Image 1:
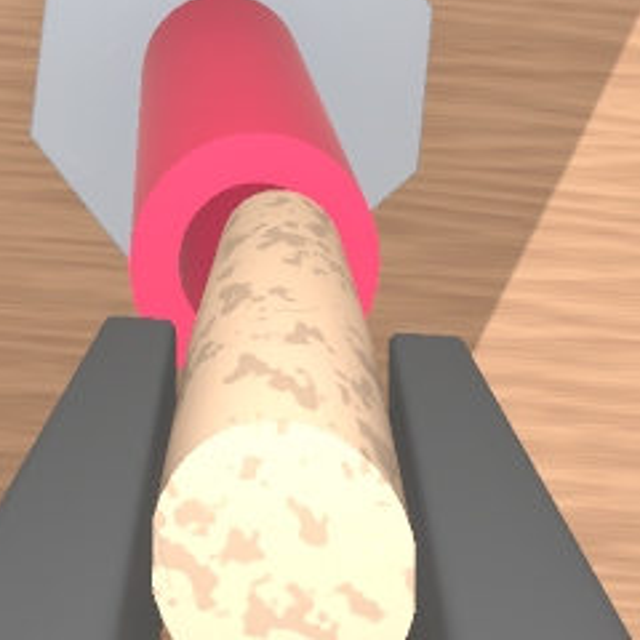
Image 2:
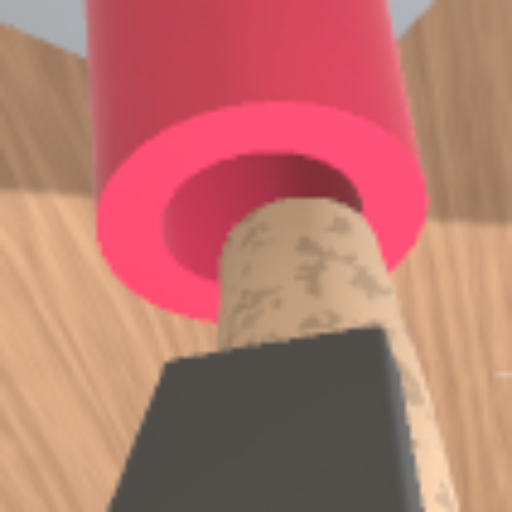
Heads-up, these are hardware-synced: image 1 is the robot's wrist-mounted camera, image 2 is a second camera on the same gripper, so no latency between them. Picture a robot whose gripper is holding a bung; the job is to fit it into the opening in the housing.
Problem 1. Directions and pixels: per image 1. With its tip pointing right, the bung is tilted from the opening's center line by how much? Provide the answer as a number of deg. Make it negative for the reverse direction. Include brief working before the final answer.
Tip at (281, 254)
30 mm back along its center line: (281, 469)
If it were straight, that would be at (333, 481)
The difference has a component of 48.5 px left
At about 12.93 px/mm, that's 48.5 / 12.93 = 3.8 mm
Its back end leans asin(3.8 / 30) = 7° that way, so its tip points right
=> 7

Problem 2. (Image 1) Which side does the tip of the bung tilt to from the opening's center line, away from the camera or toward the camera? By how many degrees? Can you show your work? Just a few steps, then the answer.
If it were straight, the bung would be seen about 30° from end-on
It's seen about 28° from end-on
Its back end leans 30 - 28 = 2° toward the camera, so its tip points away from the camera
=> away, 2 deg

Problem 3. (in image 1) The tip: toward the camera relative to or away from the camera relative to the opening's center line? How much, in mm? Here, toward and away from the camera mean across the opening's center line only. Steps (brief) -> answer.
Image 1: tip at (281, 254), opening at (255, 261)
Image 2: tip at (299, 257), opening at (262, 222)
Let g be the gap along the axis, d the offset away from image 1's camera, and s the offset to the right in image 1
s ≈ 3.0 mm
In image 1 it looks -0.2 mm out along the axis: 0.51 g + 0.86 d - 0.02 s = -0.2
In image 2 it looks 3.4 mm out along the axis: 0.76 g + 0.26 d + 0.6 s = 3.4
Solving: g = 2.7 mm, d = -1.8 mm
=> toward, 1.8 mm
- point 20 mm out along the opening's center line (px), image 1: (278, 391)
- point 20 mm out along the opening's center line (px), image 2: (286, 412)
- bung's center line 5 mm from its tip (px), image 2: (305, 297)
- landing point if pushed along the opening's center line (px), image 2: (296, 234)
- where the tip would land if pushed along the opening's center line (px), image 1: (277, 240)
